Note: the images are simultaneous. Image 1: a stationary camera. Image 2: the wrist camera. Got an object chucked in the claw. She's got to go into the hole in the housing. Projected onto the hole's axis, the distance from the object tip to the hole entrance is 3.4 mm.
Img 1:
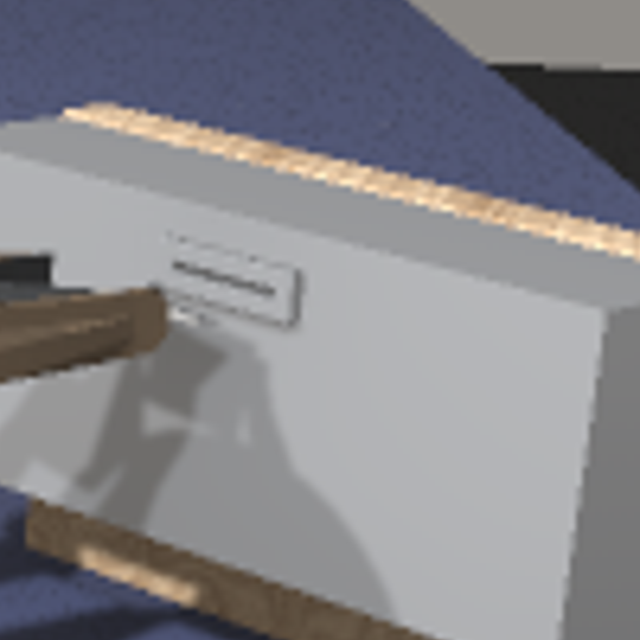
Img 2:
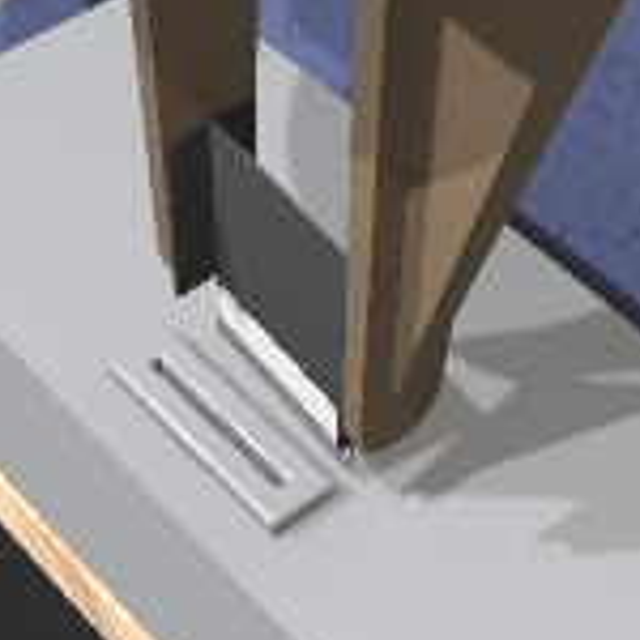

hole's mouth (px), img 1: [221, 280]
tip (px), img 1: [180, 307]
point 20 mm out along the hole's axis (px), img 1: [130, 295]
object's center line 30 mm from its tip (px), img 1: [19, 296]
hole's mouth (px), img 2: [217, 418]
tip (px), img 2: [283, 400]
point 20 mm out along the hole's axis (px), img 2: [208, 281]
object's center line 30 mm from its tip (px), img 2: [288, 238]
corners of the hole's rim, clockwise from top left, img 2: [149, 362], [160, 355], [289, 478], [278, 485]
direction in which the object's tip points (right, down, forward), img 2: [0.00, 0.32, 0.95]
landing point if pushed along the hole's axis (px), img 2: [283, 421]
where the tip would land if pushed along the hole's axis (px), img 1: [195, 305]

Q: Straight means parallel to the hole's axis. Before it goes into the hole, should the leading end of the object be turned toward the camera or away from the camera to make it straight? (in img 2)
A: toward

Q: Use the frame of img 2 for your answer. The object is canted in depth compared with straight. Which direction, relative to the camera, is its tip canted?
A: Away from the camera

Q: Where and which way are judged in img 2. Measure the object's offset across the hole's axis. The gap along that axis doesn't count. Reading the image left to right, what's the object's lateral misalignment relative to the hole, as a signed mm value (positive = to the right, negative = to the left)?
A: +6.7 mm

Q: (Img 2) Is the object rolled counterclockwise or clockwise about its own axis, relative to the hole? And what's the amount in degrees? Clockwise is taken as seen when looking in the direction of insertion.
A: 0.0 deg

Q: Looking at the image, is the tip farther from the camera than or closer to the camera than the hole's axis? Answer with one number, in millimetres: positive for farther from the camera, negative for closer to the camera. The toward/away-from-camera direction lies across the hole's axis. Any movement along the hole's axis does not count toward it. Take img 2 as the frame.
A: -0.8

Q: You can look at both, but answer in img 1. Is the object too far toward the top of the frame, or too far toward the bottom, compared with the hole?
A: Too far toward the bottom
